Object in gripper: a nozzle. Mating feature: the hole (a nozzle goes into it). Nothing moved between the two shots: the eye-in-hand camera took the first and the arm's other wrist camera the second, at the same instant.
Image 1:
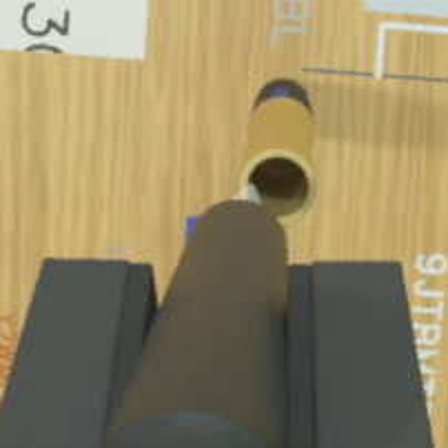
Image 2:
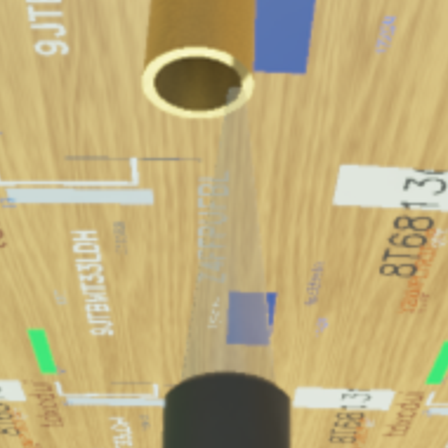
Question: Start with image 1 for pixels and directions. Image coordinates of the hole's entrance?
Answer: (277, 187)
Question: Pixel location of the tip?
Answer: (249, 190)
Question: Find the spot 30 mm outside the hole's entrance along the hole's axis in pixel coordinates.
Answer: (275, 223)
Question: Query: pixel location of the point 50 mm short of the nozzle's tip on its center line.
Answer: (235, 260)
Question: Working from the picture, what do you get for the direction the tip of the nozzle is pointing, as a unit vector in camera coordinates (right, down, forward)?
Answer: [0.00, -0.08, 1.00]
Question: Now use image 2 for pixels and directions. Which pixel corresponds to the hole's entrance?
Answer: (197, 84)
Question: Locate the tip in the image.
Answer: (237, 91)
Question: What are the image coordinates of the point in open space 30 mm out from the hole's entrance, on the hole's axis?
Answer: (186, 287)
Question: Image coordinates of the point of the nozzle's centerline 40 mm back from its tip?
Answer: (228, 379)
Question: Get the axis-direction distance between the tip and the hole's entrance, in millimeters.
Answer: 2 mm
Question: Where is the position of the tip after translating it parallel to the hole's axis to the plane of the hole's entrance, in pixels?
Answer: (237, 82)
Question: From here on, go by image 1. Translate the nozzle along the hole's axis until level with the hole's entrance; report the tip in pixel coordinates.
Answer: (250, 188)
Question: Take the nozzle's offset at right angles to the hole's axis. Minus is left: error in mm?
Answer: -5 mm
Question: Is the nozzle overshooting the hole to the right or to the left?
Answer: left
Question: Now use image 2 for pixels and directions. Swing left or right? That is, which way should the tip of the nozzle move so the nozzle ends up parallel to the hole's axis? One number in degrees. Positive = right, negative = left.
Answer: 0.0
